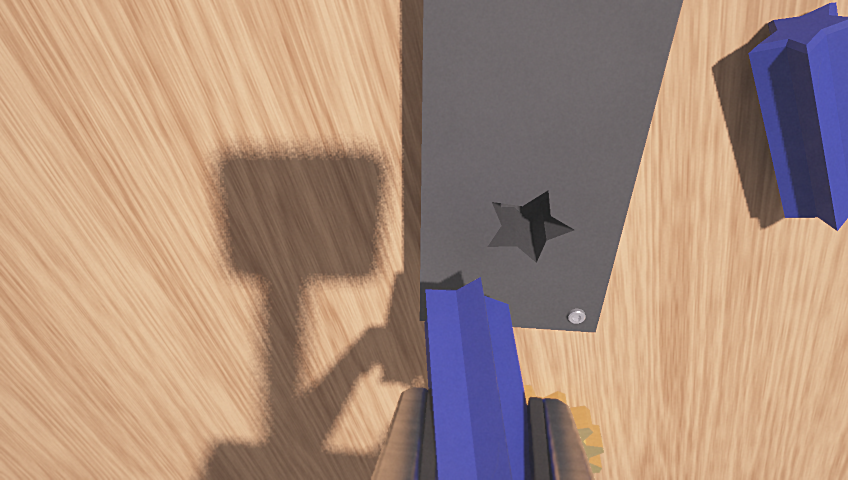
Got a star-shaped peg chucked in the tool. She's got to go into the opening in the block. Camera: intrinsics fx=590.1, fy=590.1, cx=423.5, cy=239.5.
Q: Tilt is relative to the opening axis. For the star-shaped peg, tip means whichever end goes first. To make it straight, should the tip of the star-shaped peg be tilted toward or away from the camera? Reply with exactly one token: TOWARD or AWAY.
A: AWAY
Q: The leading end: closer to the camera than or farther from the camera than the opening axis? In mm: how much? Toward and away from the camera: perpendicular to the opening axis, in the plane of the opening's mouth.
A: Farther, 11 mm
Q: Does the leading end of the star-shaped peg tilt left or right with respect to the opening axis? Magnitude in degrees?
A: Left, 7°
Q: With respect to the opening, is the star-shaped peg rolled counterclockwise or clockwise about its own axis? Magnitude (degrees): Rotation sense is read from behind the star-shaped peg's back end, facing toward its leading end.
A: Clockwise, 1°
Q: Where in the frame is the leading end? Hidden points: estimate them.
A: (461, 301)
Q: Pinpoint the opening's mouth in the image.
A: (527, 227)
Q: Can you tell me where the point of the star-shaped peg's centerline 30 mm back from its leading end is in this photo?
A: (478, 437)
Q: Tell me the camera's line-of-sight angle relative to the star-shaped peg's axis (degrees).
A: 53°
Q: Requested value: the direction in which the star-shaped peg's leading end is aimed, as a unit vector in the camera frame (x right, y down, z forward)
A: [-0.05, -0.73, 0.68]
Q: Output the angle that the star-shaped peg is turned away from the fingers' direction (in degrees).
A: 13°
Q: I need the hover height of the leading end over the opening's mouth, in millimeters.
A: 12 mm
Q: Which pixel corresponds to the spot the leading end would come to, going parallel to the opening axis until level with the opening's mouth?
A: (463, 267)
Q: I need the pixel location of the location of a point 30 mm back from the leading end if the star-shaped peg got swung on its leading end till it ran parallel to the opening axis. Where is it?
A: (456, 421)
